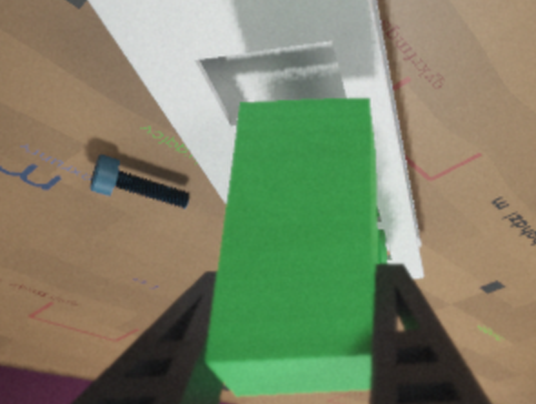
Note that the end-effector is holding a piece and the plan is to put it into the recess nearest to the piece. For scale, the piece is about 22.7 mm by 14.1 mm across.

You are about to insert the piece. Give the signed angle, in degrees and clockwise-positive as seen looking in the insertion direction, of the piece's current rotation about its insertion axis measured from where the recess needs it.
+5°
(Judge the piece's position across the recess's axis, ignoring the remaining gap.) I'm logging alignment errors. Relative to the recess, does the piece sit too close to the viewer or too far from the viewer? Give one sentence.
It sits too close to the viewer.
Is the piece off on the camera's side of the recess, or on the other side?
the camera's side
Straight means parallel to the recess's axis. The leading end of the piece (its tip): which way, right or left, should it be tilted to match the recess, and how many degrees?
Left, 2°
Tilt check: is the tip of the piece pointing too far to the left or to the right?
right
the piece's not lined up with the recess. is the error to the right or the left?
to the right
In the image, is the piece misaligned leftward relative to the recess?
No
